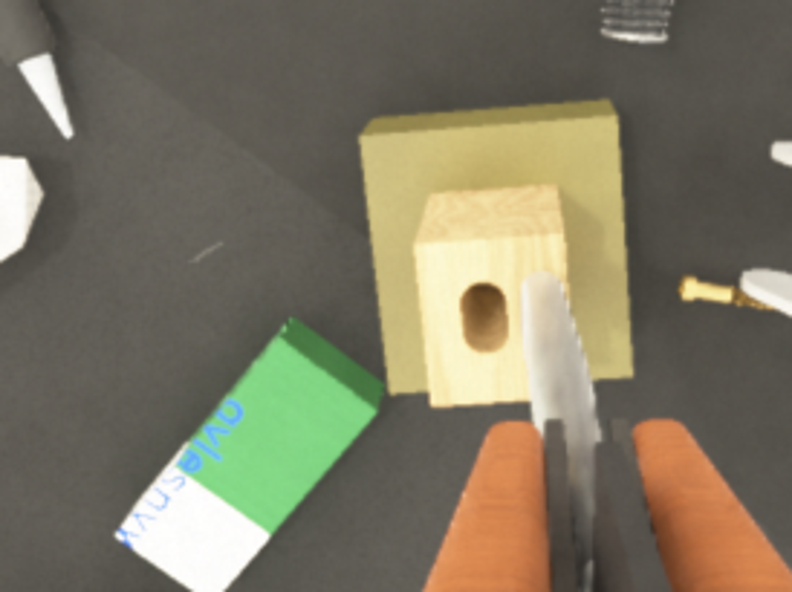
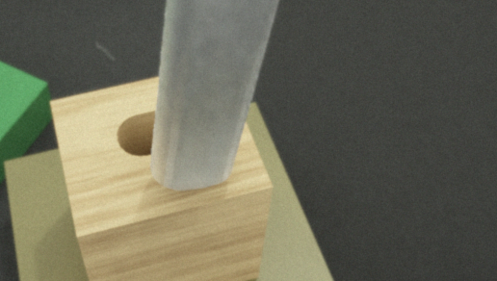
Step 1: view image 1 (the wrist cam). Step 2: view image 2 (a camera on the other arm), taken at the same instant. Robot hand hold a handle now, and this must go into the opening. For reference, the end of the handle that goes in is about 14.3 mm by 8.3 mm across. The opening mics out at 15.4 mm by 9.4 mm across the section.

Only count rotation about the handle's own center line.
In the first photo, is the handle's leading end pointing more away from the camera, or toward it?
Away
